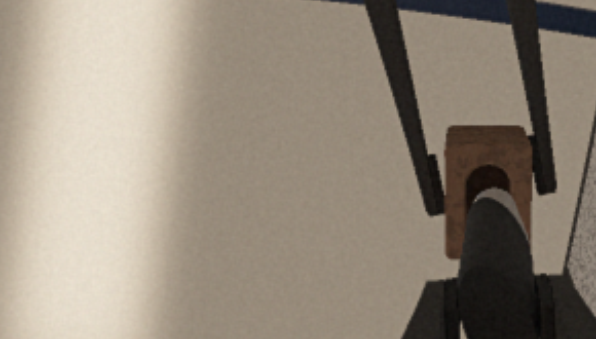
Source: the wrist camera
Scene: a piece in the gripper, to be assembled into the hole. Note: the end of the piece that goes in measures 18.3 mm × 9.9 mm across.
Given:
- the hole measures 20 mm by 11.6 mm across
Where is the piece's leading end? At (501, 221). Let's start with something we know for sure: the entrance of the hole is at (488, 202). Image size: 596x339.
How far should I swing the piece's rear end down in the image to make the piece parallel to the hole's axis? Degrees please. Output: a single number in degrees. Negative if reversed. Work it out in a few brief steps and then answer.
Tip at (501, 221)
50 mm back along its center line: (499, 283)
If it were straight, that would be at (510, 288)
The difference has a component of 4.5 px up in the image
At about 5.14 px/mm, that's 4.5 / 5.14 = 0.9 mm
Its rear end leans asin(0.9 / 50) = 1° that way, so its tip points down in the image
So: +1
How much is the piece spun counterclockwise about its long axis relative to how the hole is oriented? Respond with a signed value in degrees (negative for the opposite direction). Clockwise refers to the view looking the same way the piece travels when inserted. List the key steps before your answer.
Across its tip, its midline runs from (486, 227) to (515, 215)
Matched to the hole, that would run from (485, 221) to (517, 221)
So it's rolled about 22° counterclockwise
So: +22
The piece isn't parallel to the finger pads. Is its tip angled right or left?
Right
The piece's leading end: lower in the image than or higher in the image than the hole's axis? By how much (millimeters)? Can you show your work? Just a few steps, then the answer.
Tip at (501, 221), hole at (488, 202)
Gap along the axis ≈ 23.4 mm
Pushed straight in, it lands at (497, 198)
Its miss has a component of 4.1 px up in the image
Scale that way ≈ 3.76 px/mm
Offset = 4.1 / 3.76 = 1.1 mm
So: Higher, 1.1 mm
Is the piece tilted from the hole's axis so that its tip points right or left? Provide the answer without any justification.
Right
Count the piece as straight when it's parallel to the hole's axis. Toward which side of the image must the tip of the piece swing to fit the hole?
Left
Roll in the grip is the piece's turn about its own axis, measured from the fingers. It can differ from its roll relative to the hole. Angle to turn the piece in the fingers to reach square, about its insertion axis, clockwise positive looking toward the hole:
+19°
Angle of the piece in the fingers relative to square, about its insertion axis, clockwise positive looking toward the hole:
-19°
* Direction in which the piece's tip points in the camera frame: [0.08, -0.32, 0.94]
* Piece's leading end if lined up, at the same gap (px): (490, 225)
